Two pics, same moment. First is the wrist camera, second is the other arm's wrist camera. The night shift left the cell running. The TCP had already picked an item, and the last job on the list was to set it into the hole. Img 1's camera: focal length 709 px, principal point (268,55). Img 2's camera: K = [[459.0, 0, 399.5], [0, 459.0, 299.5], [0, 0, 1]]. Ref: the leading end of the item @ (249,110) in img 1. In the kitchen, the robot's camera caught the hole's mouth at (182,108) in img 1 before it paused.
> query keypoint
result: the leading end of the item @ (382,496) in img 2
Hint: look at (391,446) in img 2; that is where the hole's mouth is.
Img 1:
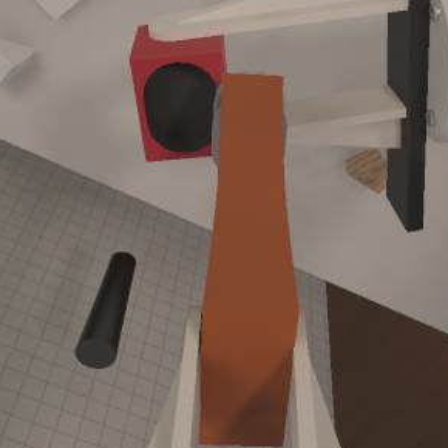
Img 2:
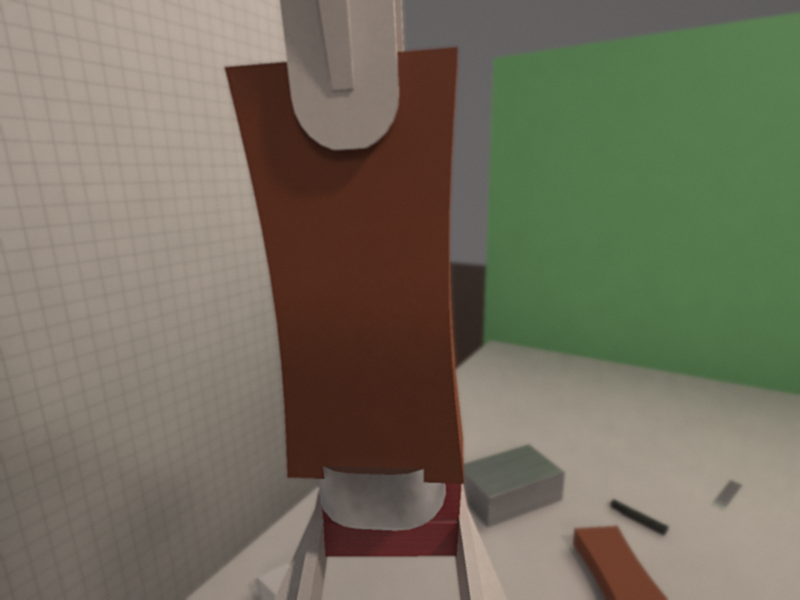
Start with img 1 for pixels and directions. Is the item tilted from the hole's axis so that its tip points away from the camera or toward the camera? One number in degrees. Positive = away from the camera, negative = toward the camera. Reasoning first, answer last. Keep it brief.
Tip at (249,110)
50 mm back along its center line: (247,240)
If it were straight, that would be at (257,228)
The difference has a component of 12.7 px away from the camera
At about 3.89 px/mm, that's 12.7 / 3.89 = 3.3 mm
Its rear end leans asin(3.3 / 50) = 4° that way, so its tip points toward the camera
Answer: -4
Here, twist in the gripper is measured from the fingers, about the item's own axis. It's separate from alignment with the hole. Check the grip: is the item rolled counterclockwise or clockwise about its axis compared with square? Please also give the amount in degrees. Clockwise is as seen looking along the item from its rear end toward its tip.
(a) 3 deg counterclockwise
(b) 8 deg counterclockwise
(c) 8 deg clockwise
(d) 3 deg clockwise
d
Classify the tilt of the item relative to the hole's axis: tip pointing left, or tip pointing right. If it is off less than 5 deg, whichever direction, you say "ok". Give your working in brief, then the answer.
Tip at (249,110)
50 mm back along its center line: (247,240)
If it were straight, that would be at (257,228)
The difference has a component of 8.9 px left
At about 4.8 px/mm, that's 8.9 / 4.8 = 1.9 mm
Its rear end leans asin(1.9 / 50) = 2° that way, so its tip points right
Answer: ok
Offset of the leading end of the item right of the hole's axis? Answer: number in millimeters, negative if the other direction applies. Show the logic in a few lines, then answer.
Tip at (249,110), hole at (182,108)
Gap along the axis ≈ 1.1 mm
Pushed straight in, it lands at (249,108)
Its miss has a component of 66.6 px right
Scale that way ≈ 3.69 px/mm
Offset = 66.6 / 3.69 = 18.0 mm
Answer: +18.0
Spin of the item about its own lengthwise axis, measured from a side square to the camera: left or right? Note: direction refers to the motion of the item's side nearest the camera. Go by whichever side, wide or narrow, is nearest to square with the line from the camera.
right
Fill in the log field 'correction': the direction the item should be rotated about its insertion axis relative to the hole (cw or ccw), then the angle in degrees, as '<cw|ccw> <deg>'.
ccw 7
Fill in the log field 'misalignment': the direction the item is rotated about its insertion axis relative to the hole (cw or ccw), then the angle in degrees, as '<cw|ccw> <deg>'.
cw 7
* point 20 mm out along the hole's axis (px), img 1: (178,148)
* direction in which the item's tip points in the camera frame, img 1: [-0.02, -0.47, 0.88]
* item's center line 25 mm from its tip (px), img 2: (374,392)
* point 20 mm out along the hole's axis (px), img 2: (391,376)
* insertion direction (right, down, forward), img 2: [-0.01, 0.94, 0.34]
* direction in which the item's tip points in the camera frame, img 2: [0.05, 0.95, 0.30]
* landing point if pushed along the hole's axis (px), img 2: (383,500)
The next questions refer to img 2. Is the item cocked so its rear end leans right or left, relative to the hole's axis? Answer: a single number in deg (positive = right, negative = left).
-3
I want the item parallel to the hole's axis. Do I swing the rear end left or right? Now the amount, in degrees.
3 deg right
